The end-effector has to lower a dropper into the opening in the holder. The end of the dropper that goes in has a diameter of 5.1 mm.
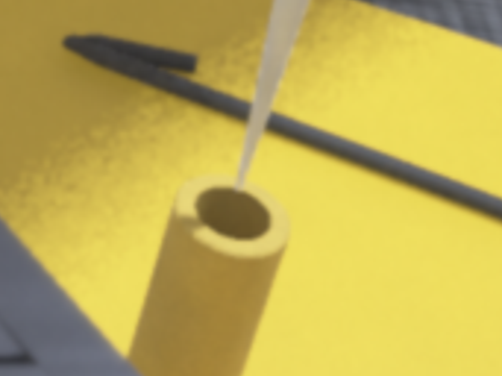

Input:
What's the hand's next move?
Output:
It's lined up and straight, so guide it straight in.
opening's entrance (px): (233, 213)
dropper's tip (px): (238, 189)
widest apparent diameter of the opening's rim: 81 px
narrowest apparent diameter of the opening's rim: 50 px
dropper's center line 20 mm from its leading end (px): (269, 78)
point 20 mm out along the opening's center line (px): (267, 106)
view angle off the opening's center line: 50°
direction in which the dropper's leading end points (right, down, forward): [-0.12, 0.84, 0.52]
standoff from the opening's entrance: 6.2 mm
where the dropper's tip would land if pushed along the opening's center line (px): (227, 221)
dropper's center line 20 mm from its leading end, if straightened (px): (273, 80)
